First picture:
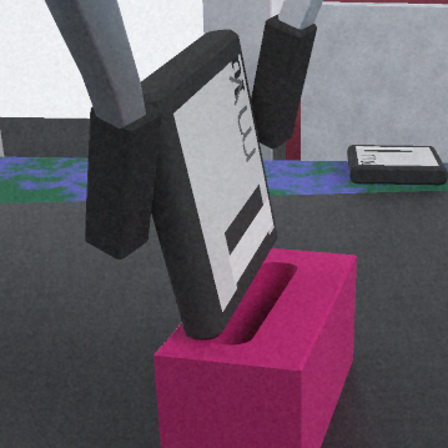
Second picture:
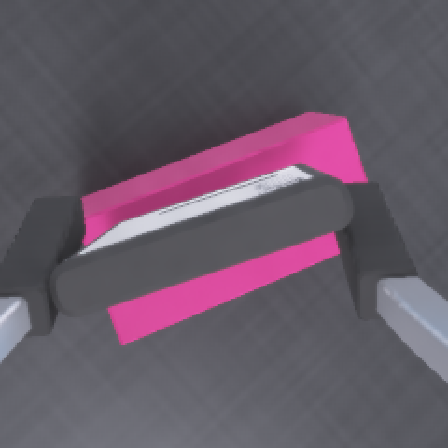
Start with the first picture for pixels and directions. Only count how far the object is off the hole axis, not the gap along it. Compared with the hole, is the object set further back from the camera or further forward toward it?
Further forward

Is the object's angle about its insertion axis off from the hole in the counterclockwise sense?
No.

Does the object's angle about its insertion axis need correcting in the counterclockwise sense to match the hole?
Yes.

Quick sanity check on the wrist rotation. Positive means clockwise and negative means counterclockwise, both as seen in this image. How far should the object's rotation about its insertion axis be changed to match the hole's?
-2°

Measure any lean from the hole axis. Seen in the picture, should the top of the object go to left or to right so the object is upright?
right

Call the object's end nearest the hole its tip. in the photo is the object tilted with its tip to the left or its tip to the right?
right

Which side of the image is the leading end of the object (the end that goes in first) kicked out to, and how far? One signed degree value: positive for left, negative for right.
-10°

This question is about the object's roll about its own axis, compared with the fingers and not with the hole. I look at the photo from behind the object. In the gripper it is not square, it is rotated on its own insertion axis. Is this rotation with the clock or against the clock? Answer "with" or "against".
against

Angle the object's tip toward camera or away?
toward

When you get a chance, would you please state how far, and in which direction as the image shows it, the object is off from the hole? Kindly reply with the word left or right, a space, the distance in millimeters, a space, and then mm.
left 4.6 mm
